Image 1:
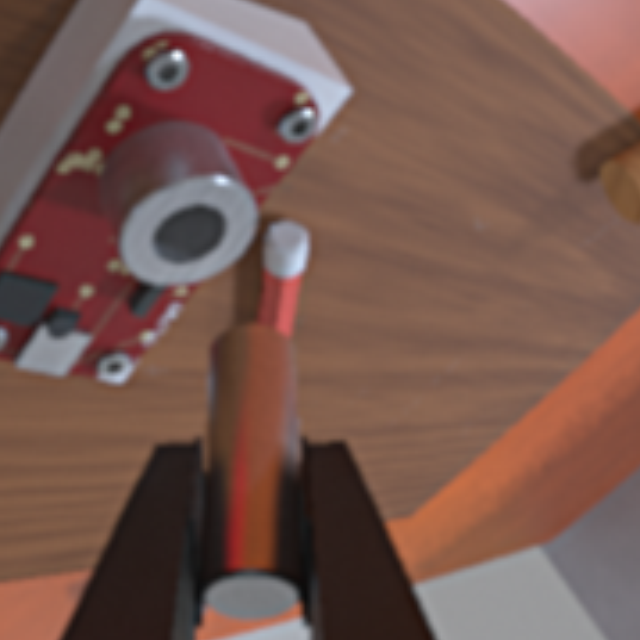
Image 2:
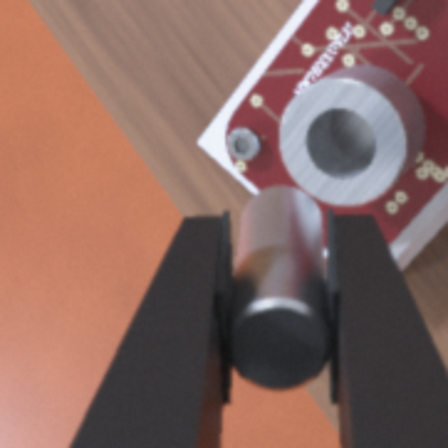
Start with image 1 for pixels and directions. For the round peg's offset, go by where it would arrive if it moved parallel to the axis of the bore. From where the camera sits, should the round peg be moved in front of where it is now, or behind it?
behind
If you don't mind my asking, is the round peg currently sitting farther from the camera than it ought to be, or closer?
closer
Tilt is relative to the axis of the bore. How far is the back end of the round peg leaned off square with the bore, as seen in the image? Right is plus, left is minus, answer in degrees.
-18°
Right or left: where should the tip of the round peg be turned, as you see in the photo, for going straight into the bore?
left
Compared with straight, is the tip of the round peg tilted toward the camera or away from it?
The tip is tilted 9° away from the camera.
